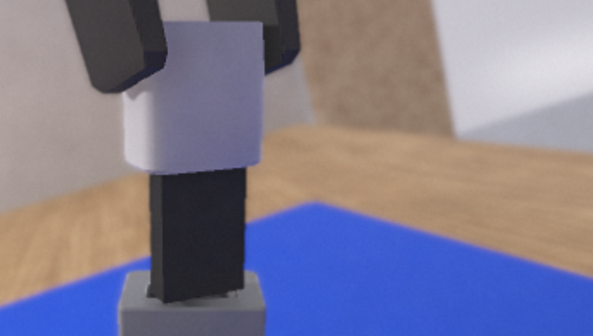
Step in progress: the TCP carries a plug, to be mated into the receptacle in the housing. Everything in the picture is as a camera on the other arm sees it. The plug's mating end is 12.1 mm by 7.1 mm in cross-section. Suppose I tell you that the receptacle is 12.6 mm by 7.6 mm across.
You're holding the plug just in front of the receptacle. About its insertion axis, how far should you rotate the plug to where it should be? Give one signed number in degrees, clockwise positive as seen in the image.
+26°
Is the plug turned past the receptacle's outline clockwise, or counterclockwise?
counterclockwise
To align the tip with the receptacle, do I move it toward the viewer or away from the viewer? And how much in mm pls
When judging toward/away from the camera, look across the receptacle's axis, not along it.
2 mm away
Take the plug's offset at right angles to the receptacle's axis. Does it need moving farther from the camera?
Yes.
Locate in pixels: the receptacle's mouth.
(191, 287)
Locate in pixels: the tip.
(193, 288)
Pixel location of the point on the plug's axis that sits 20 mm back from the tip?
(193, 143)
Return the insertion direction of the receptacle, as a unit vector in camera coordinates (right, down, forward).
[0.00, 0.95, 0.30]
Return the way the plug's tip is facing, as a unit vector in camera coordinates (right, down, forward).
[0.00, 0.95, 0.30]
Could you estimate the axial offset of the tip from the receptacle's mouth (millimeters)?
1
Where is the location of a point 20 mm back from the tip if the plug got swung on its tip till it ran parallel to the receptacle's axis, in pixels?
(193, 143)
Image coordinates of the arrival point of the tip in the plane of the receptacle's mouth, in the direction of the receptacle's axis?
(193, 294)
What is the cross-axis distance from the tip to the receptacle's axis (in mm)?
2
